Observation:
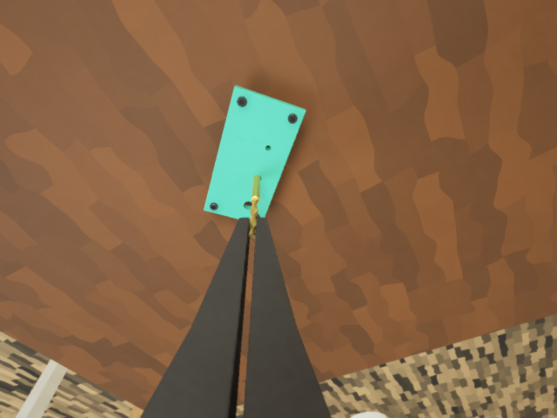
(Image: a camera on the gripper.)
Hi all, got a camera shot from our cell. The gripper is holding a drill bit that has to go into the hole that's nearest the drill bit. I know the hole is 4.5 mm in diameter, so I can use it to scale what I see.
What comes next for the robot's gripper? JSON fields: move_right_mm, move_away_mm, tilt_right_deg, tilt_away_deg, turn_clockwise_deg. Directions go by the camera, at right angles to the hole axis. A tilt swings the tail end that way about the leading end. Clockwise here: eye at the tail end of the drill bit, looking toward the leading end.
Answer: {"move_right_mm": 0.5, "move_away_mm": 0.6, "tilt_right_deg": 0, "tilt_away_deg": -1, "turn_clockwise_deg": 0}
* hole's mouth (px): (257,178)
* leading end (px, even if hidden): (257,177)
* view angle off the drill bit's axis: 30 degrees
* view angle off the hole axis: 29 degrees
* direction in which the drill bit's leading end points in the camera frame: [-0.02, -0.58, 0.81]
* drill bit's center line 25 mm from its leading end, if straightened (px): (255,200)
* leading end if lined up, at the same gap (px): (257,178)
